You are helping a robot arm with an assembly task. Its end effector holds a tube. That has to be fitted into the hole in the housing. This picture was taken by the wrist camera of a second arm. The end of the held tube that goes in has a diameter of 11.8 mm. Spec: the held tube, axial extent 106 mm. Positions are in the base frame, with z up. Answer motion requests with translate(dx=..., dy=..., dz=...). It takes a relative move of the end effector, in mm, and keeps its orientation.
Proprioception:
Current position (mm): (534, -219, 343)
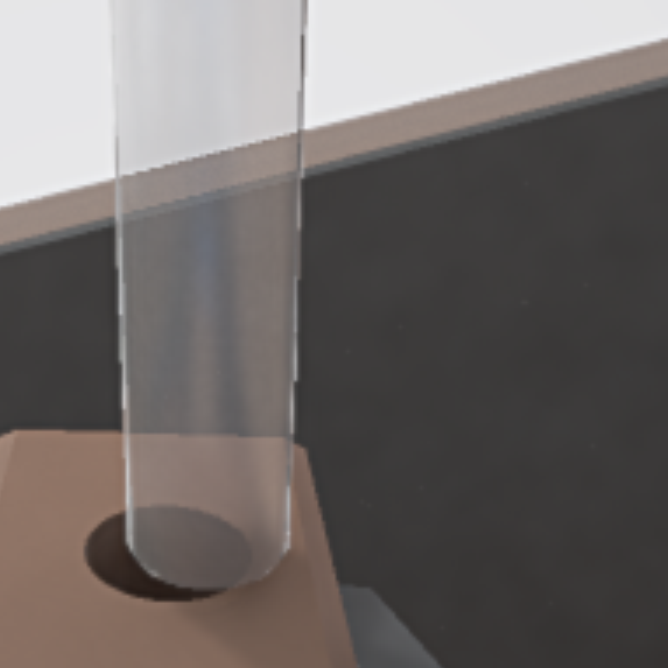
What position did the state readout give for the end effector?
(534, -219, 343)
